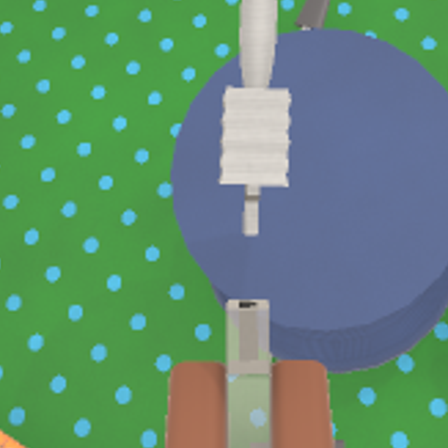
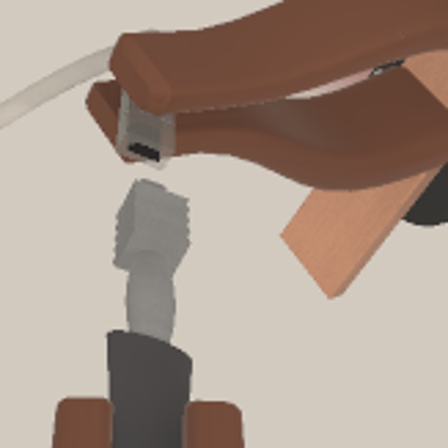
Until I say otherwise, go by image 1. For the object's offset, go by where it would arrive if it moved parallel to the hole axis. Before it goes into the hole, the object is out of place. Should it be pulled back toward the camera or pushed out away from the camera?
Pushed out
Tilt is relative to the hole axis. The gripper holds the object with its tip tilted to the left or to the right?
The tip is tilted to the left.
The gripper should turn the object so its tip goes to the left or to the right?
So the tip goes to the right.
